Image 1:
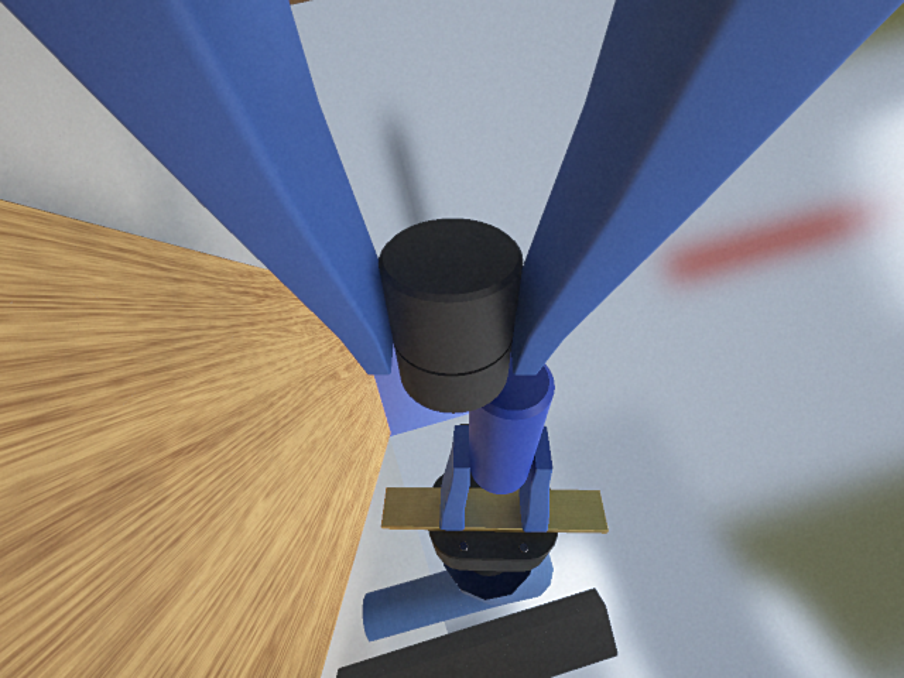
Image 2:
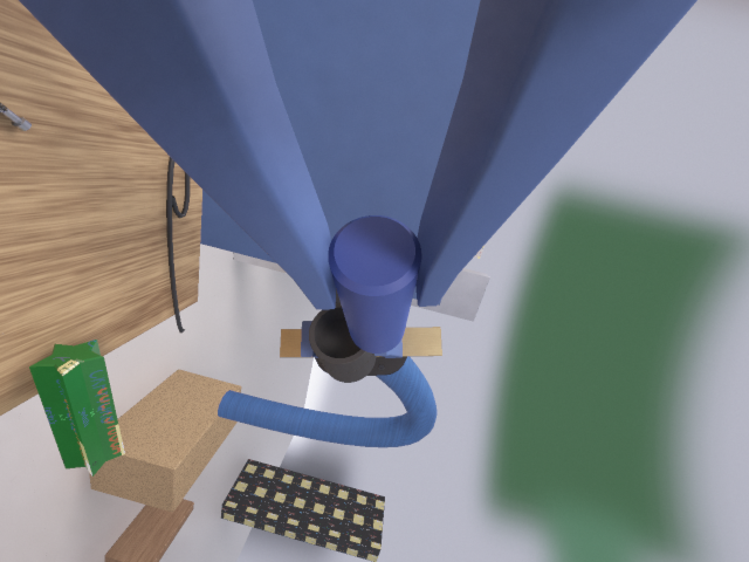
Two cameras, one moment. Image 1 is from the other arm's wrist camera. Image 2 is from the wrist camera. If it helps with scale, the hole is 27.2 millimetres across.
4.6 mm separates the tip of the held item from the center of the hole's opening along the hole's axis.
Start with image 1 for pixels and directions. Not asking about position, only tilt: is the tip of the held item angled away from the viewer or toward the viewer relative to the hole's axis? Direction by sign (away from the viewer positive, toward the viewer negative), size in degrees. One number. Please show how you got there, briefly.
Tip at [511, 378]
50 mm back along its center line: [501, 445]
If it were straight, that would be at [500, 454]
The difference has a component of 8.4 px away from the viewer
At about 2.25 px/mm, that's 8.4 / 2.25 = 3.7 mm
Its rear end leans asin(3.7 / 50) = 4° that way, so its tip points toward the viewer
So: -4
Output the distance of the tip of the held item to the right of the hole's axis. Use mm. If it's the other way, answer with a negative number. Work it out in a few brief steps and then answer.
Tip at [511, 378], hole at [453, 368]
Gap along the axis ≈ 4.6 mm
Pushed straight in, it lands at [513, 368]
Its miss has a component of 59.5 px to the right
Scale that way ≈ 3.32 px/mm
Offset = 59.5 / 3.32 = 17.9 mm
So: 17.9
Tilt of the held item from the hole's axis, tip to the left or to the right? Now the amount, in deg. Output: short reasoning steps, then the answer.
Tip at [511, 378]
50 mm back along its center line: [501, 445]
If it were straight, that would be at [500, 454]
The difference has a component of 1.1 px to the right
At about 2.47 px/mm, that's 1.1 / 2.47 = 0.4 mm
Its rear end leans asin(0.4 / 50) = 0° that way
So: 0°
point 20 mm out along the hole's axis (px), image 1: [454, 405]
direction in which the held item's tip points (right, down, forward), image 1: [-0.04, -0.64, -0.77]
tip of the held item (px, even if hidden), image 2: [377, 326]
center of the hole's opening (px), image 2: [341, 331]
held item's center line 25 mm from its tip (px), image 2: [376, 308]
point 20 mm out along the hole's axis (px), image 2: [335, 315]
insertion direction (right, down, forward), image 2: [0.03, 0.50, 0.86]
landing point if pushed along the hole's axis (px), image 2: [377, 330]
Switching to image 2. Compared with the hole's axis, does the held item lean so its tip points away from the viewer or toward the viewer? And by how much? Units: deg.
4° away
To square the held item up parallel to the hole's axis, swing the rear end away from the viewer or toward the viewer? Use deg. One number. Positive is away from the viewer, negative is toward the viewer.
4
